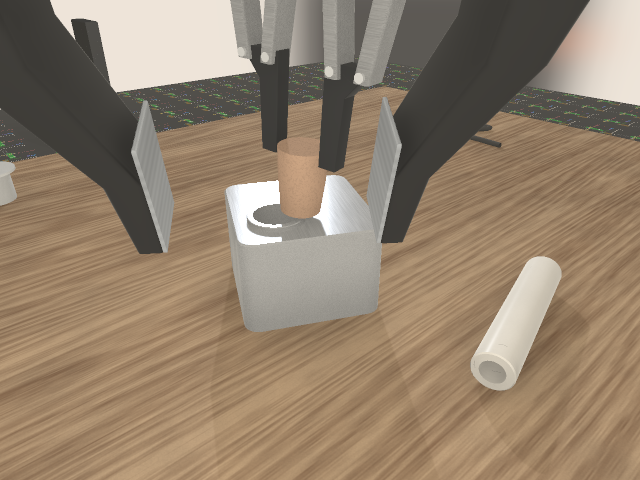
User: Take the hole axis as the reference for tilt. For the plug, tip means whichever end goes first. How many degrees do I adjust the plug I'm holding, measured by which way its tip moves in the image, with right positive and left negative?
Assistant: 3°
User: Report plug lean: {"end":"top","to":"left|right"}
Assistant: {"end":"top","to":"right"}
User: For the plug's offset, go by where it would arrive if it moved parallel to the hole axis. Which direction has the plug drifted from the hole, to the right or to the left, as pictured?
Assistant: It has drifted to the right.
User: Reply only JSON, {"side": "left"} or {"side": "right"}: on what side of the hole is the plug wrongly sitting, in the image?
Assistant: {"side": "right"}
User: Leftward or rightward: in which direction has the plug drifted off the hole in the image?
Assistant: Rightward
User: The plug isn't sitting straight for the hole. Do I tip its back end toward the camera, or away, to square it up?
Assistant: Away
